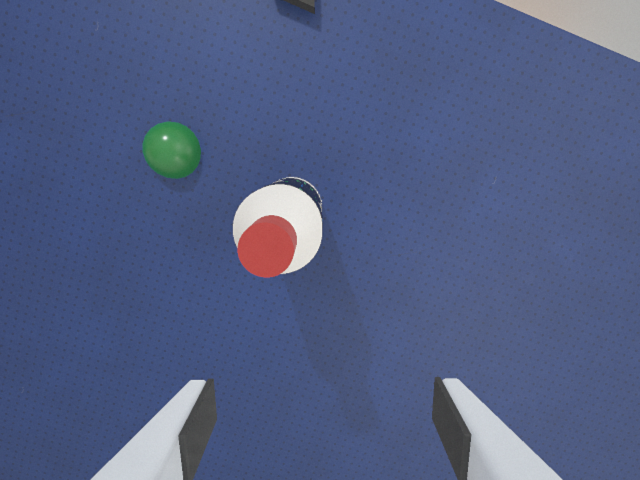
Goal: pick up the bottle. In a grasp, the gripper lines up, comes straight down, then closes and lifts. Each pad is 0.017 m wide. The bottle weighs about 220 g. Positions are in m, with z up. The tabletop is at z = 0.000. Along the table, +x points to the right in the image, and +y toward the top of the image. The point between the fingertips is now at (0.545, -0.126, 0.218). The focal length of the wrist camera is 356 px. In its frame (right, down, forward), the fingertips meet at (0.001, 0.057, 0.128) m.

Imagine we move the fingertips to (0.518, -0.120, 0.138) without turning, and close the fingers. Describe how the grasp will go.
The fingers miss it, and close on air.

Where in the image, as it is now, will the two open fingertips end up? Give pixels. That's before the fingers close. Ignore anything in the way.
(207, 298) and (343, 297)

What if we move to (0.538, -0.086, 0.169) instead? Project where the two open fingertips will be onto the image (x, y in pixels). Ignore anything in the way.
(224, 255) and (391, 254)

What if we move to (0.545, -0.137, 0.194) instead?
(233, 385) and (414, 384)

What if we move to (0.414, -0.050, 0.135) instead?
(9, 173) and (152, 172)
